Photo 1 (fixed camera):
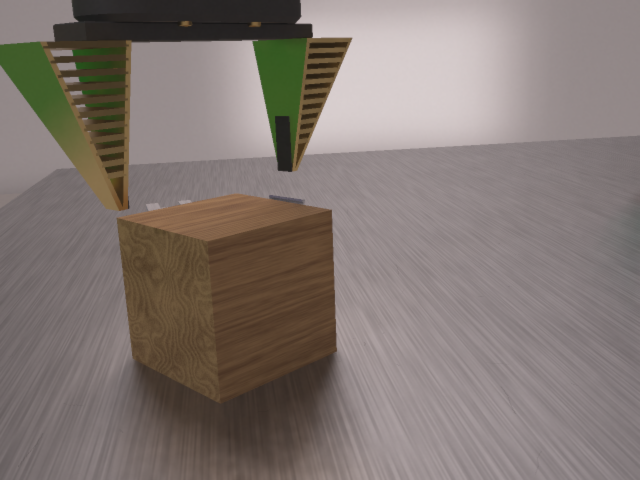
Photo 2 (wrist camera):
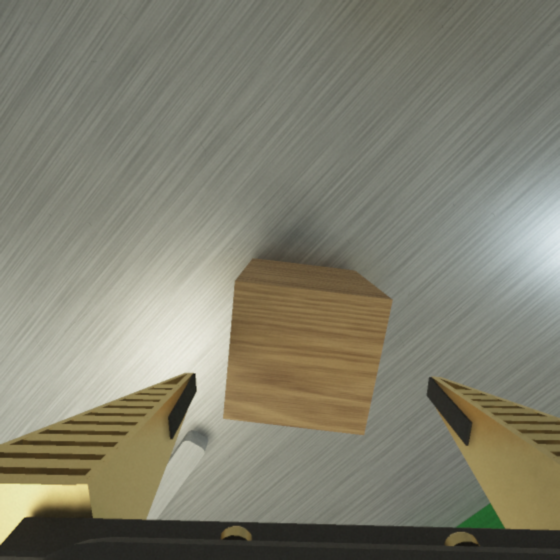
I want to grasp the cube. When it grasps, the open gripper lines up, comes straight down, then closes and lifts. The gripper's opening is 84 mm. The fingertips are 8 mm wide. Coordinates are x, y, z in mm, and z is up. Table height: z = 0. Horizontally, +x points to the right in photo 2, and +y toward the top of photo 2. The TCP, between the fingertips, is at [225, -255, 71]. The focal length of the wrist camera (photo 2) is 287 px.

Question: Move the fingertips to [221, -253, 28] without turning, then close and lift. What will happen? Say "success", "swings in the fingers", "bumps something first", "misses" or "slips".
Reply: success

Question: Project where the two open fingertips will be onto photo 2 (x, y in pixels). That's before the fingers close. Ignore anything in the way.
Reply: [213, 330] and [378, 332]
